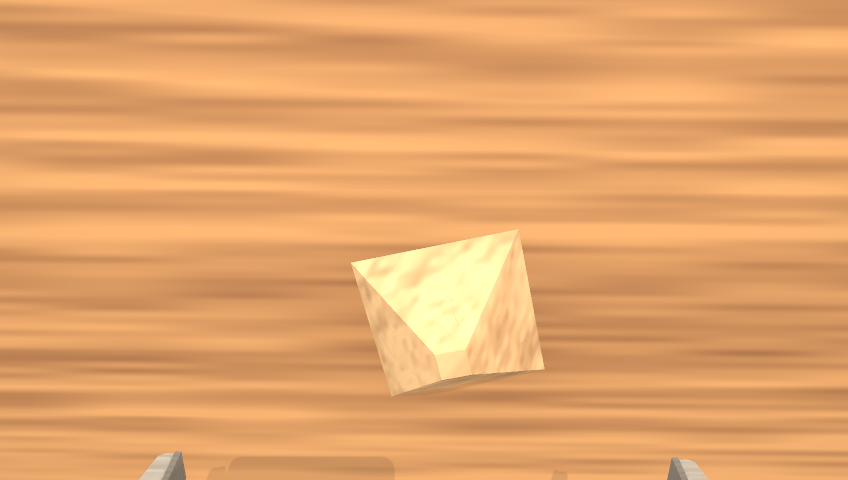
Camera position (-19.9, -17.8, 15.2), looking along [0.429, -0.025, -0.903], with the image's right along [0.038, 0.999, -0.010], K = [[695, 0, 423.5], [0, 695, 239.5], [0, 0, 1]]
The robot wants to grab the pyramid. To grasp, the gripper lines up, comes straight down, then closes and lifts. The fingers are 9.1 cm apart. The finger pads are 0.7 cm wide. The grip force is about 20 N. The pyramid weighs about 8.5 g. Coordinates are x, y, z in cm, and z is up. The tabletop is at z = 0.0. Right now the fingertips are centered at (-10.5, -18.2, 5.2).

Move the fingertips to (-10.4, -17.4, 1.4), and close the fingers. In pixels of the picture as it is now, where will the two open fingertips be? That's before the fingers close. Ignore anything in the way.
(268, 351) and (650, 355)

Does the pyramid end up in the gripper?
No

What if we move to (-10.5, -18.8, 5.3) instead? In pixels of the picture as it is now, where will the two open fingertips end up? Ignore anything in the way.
(153, 466) and (638, 472)

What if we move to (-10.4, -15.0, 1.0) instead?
(370, 338) and (745, 342)

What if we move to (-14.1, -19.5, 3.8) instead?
(104, 261) and (596, 266)
